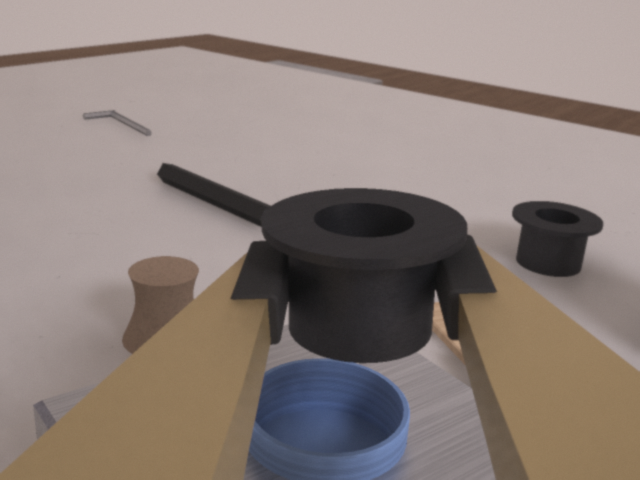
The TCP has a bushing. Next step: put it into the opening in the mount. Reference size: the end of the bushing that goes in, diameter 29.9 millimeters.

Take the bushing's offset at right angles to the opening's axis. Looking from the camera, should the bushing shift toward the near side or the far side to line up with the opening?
Far side
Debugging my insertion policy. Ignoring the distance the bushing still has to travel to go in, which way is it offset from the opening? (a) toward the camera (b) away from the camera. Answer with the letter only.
a
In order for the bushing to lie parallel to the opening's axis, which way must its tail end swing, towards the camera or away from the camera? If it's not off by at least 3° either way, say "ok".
ok
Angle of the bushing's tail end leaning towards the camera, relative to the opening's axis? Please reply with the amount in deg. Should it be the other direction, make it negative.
-1.2
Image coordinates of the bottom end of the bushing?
[359, 325]
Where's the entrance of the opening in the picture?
[326, 402]
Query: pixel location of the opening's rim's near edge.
[321, 452]
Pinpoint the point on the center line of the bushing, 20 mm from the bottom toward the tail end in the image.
[363, 236]
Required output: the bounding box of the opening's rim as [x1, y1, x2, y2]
[249, 361, 403, 452]
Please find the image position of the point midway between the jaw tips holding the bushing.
[361, 259]
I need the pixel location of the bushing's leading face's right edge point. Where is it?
[431, 329]
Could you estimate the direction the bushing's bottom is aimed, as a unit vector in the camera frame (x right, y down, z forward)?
[-0.01, 0.93, 0.37]
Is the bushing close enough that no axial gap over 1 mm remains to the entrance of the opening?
No
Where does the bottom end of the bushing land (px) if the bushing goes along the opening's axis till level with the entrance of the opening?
[351, 421]
